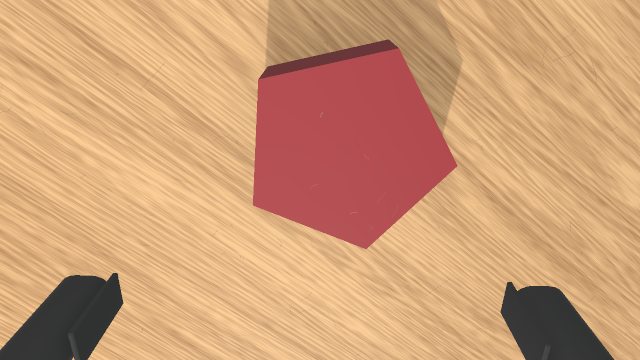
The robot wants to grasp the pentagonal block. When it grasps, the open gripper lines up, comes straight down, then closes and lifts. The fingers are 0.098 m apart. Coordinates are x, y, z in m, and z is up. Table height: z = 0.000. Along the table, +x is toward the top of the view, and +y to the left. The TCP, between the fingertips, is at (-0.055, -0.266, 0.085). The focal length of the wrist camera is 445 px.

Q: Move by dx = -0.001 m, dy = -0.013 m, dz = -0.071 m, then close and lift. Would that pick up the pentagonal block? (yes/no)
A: yes

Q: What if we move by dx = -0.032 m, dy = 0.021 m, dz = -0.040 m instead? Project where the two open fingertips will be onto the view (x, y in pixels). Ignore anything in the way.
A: (124, 292) and (390, 298)

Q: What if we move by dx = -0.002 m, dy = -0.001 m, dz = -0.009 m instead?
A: (139, 275) and (493, 283)
